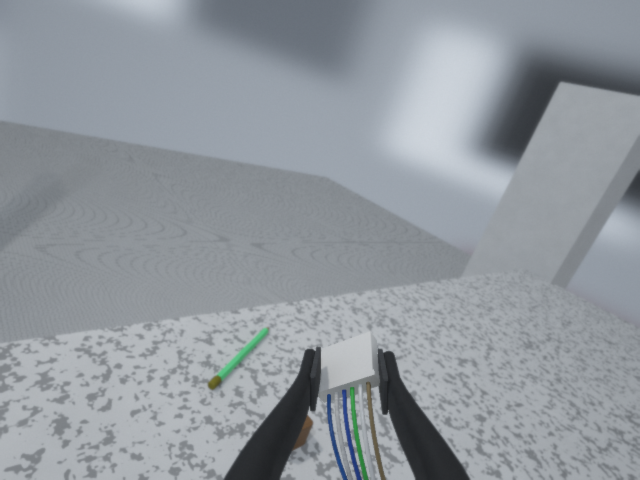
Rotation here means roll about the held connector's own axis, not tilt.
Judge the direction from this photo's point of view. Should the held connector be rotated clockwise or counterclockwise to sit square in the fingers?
Clockwise
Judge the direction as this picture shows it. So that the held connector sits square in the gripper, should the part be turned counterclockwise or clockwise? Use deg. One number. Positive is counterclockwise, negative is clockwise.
-29.8
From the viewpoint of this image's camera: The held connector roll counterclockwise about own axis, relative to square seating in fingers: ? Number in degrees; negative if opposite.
29.8
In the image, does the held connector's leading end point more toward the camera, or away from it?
Away
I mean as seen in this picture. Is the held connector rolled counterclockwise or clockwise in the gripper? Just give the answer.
Counterclockwise
